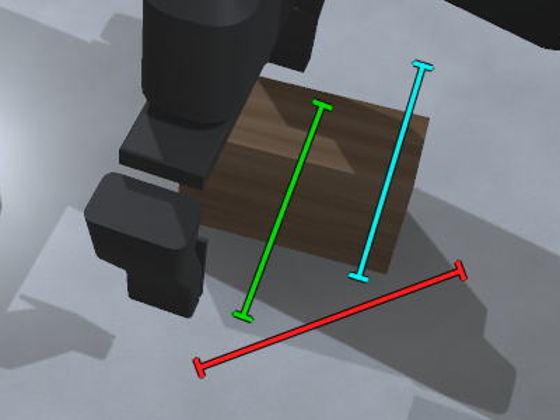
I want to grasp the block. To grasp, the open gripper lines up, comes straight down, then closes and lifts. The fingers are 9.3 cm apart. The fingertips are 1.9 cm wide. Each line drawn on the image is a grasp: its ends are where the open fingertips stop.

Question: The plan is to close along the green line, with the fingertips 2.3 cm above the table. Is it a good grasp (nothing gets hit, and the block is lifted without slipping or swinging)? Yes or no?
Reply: Yes
